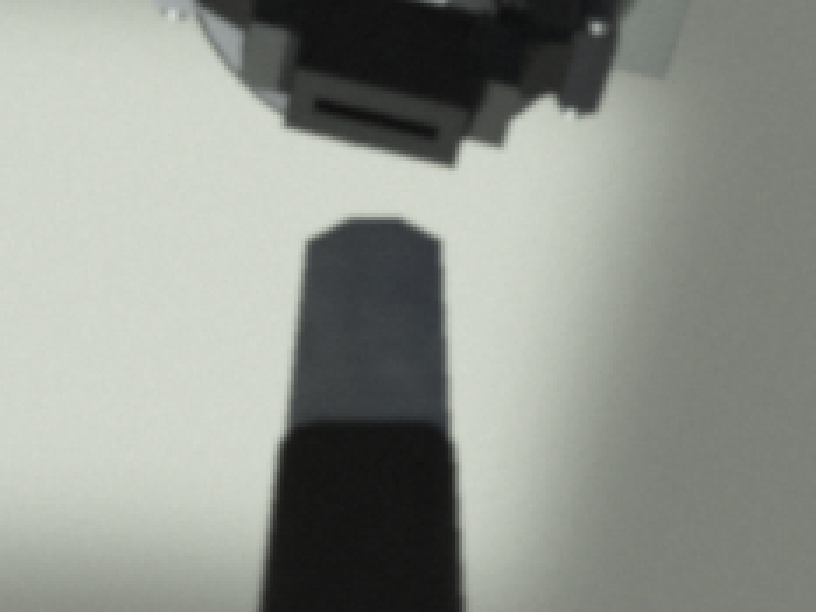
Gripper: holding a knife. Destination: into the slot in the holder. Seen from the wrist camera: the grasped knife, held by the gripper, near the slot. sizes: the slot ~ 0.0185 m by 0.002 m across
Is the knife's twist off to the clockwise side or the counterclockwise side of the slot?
counterclockwise
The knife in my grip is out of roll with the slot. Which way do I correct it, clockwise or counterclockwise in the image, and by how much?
Clockwise, by 14°.
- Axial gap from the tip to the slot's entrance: 30 mm
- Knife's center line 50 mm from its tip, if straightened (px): (356, 407)
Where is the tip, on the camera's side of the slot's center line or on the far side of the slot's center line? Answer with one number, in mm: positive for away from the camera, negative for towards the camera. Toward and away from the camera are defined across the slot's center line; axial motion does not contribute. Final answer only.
+3
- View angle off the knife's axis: 25°
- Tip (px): (375, 218)
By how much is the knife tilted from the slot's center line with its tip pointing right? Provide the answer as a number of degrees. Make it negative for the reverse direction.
-2
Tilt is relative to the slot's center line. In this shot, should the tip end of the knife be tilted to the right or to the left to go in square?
It should be tilted to the right.
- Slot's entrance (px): (376, 119)
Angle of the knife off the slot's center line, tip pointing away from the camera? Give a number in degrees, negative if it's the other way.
0
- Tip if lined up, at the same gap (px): (367, 200)
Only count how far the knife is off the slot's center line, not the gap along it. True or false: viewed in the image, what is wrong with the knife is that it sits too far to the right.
True
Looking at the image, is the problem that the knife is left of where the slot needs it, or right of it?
It's right of it.
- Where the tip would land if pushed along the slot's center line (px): (383, 136)
